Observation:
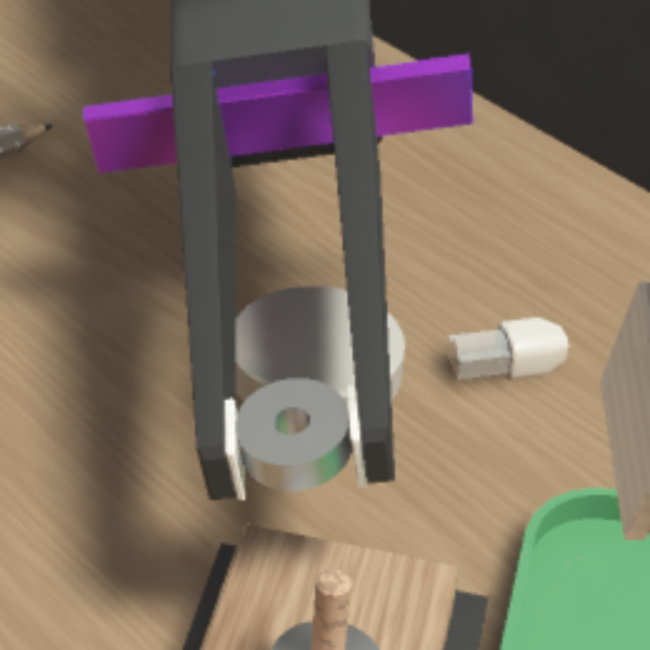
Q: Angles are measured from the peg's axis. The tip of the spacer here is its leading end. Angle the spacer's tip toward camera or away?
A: toward
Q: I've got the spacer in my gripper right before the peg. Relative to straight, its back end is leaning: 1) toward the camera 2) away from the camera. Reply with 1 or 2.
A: 1
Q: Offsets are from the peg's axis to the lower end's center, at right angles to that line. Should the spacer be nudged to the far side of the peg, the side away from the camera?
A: No
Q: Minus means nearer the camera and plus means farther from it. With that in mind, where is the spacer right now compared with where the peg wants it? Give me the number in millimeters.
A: +35.4 mm
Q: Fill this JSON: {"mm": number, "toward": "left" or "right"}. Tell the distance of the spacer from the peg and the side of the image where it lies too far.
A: {"mm": 9.7, "toward": "left"}
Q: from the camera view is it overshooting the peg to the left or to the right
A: to the left
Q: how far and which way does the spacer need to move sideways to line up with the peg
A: 9.7 mm right
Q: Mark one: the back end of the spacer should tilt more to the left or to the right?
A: right
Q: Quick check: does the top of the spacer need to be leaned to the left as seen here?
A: No.
